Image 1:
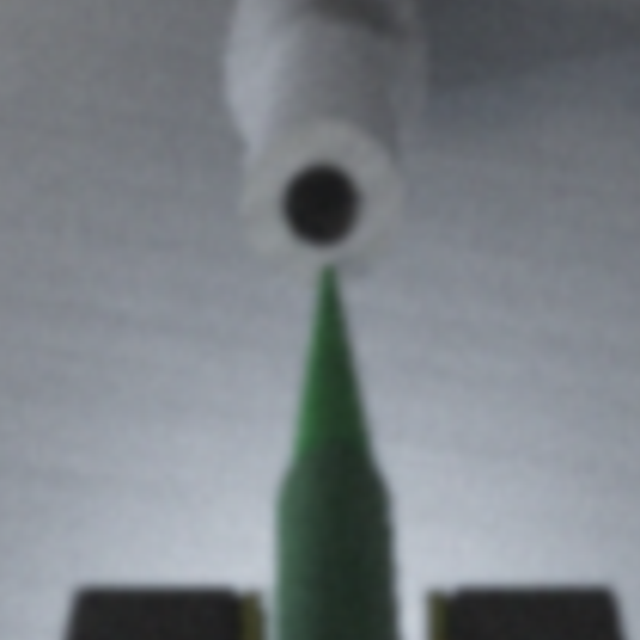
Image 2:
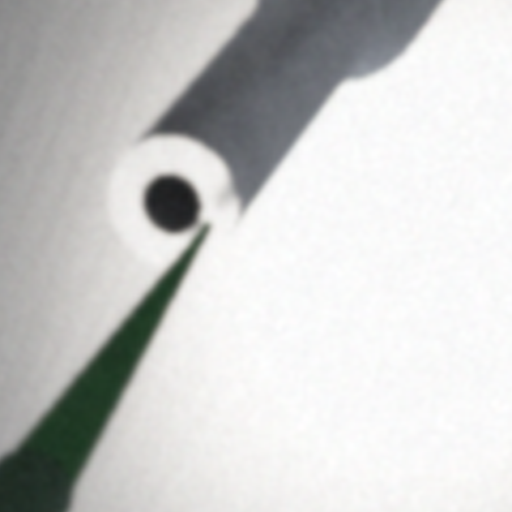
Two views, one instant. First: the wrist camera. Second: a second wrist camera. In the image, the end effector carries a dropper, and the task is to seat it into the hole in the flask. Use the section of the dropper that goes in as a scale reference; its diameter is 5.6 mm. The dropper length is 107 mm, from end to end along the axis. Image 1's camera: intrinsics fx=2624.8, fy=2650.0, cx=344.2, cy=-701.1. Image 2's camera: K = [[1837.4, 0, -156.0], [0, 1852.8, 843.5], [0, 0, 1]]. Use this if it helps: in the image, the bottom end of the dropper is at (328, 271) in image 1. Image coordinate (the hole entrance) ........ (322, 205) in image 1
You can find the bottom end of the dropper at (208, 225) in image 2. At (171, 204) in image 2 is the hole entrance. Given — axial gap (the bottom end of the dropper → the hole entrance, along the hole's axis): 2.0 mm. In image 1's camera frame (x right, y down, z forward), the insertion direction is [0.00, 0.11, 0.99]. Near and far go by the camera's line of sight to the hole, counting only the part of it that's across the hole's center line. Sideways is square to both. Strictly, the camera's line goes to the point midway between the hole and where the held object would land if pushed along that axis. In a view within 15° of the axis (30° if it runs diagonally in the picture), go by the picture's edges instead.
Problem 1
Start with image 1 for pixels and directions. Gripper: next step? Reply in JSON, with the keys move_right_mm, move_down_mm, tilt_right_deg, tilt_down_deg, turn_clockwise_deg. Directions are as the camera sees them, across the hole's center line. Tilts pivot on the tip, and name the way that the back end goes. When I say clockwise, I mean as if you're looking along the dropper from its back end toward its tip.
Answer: {"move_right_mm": -0.5, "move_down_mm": -4.1, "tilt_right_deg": -1, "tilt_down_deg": -2, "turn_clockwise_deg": 0}
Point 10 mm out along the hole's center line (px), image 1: (320, 238)
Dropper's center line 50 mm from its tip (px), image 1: (335, 548)
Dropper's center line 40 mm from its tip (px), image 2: (49, 461)
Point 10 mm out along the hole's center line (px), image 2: (131, 254)
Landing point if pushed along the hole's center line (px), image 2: (216, 215)
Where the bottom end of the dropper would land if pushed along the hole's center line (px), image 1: (328, 264)
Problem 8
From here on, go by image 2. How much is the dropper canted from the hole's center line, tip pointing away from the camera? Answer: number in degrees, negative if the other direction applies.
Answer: 1
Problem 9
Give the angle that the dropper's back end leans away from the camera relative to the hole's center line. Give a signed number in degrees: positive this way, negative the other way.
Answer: -1
